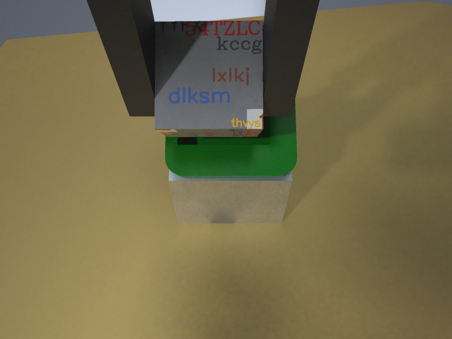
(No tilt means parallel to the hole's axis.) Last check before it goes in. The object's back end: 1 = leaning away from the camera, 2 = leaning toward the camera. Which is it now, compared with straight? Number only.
2

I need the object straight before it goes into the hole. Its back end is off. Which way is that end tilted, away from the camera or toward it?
Toward the camera.

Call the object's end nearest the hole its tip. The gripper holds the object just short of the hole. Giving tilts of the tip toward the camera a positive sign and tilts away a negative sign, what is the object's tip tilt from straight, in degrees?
-6°

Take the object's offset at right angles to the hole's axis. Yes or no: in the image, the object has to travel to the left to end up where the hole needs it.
No

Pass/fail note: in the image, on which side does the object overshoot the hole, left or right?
Left

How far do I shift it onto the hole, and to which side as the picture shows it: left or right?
5.1 mm to the right
